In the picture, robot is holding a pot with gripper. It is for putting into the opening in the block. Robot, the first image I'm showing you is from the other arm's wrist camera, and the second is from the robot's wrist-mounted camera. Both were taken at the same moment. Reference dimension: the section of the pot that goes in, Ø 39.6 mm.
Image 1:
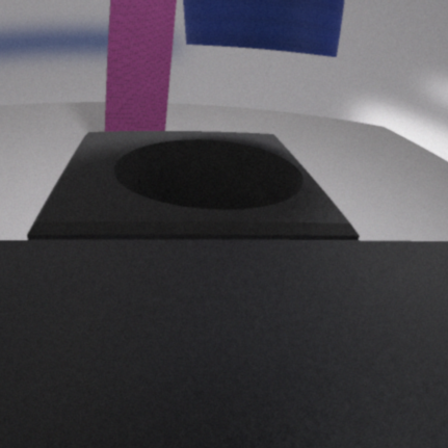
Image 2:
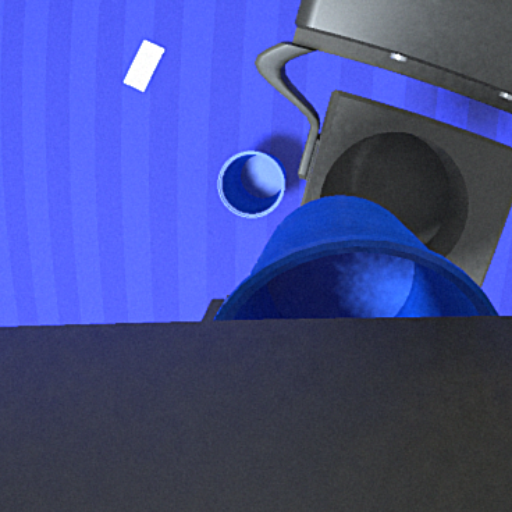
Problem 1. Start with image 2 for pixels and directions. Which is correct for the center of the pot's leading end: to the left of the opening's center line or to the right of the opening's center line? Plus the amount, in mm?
Left, 18.2 mm

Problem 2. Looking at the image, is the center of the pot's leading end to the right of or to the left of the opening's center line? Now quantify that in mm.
Left, 18.2 mm

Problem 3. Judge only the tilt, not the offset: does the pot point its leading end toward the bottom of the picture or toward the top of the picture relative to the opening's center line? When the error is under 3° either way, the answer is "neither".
neither

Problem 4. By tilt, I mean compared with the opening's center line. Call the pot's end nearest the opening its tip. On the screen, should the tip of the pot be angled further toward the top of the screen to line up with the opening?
No

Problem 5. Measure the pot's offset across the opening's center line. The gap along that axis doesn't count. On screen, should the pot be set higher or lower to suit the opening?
higher

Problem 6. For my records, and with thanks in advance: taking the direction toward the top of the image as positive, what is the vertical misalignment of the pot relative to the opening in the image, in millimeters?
-11.3 mm

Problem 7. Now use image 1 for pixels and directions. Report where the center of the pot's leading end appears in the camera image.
(261, 48)

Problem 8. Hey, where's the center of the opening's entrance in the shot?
(209, 166)

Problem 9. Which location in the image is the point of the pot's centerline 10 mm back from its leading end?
(262, 11)

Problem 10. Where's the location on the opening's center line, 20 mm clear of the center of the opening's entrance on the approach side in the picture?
(213, 85)

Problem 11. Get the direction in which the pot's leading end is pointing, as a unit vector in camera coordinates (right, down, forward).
[0.00, 0.86, 0.51]

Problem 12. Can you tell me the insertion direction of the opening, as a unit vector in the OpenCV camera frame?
[0.00, 0.84, 0.54]

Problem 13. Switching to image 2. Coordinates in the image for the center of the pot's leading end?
(340, 271)

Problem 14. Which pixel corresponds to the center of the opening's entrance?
(395, 207)

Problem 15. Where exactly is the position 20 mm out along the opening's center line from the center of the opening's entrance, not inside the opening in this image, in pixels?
(407, 221)

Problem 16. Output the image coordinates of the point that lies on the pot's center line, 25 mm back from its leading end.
(346, 312)

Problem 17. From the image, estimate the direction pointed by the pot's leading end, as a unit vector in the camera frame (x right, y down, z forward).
[-0.02, -0.45, 0.89]

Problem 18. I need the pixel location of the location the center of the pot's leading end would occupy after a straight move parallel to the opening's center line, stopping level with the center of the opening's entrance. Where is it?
(335, 243)

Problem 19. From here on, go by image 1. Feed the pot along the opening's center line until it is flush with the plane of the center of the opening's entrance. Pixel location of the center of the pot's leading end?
(253, 148)
